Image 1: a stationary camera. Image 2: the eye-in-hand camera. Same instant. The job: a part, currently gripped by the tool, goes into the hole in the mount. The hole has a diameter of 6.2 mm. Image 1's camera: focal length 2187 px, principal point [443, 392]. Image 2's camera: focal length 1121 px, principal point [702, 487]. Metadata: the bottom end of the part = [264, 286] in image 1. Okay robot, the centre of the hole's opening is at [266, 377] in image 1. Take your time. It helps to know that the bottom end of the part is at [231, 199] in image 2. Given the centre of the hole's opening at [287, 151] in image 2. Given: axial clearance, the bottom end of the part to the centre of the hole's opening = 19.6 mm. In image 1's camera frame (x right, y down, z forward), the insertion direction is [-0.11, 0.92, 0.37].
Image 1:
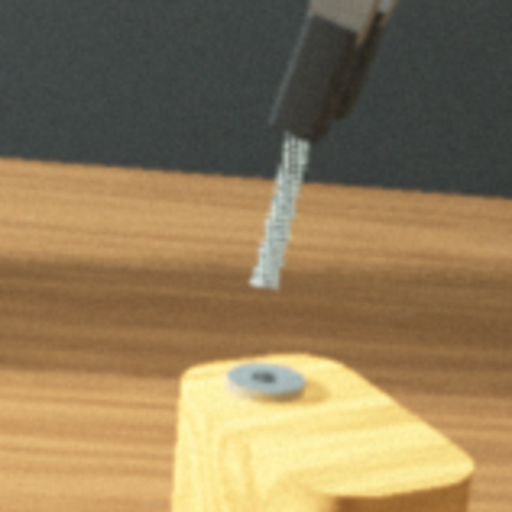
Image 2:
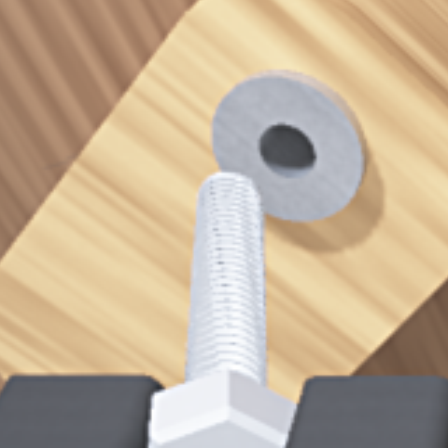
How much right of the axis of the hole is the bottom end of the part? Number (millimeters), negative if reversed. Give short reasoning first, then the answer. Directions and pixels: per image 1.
Tip at [264, 286], hole at [266, 377]
Gap along the axis ≈ 19.6 mm
Pushed straight in, it lands at [257, 374]
Its miss has a component of 9.1 px left
Scale that way ≈ 4.84 px/mm
Offset = 9.1 / 4.84 = 1.9 mm
=> -1.9

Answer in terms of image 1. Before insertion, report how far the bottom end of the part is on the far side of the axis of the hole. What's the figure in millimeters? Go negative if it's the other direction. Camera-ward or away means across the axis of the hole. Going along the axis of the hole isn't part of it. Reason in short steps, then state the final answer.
Image 1: tip at [264, 286], hole at [266, 377]
Image 2: tip at [231, 199], hole at [287, 151]
Let g be the gap along the axis, d the offset away from image 1's camera, and s the offset to the right in image 1
s ≈ -1.9 mm
In image 1 it looks 18.6 mm out along the axis: 0.93 g + 0.37 d = 18.6
In image 2 it looks 7.1 mm out along the axis: 0.45 g - 0.77 d + 0.45 s = 7.1
Solving: g = 19.6 mm, d = 1.1 mm
=> +1.1

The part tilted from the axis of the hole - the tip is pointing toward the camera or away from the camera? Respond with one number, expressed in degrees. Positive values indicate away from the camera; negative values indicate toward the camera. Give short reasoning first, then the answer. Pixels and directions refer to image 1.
If it were straight, the part would be seen about 71° from end-on
It's seen about 85° from end-on
Its back end leans 85 - 71 = 14° away from the camera, so its tip points toward the camera
=> -14
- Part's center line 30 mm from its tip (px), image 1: [297, 143]
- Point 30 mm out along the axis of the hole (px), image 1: [277, 240]
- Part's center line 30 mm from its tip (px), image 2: [226, 367]
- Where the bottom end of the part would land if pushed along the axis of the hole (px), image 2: [288, 133]

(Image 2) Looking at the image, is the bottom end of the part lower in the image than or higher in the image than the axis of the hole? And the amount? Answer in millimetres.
Higher, 2.1 mm

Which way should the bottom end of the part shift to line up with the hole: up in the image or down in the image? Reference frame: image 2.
Down

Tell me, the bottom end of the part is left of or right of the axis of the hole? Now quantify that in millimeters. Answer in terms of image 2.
Right, 0.6 mm
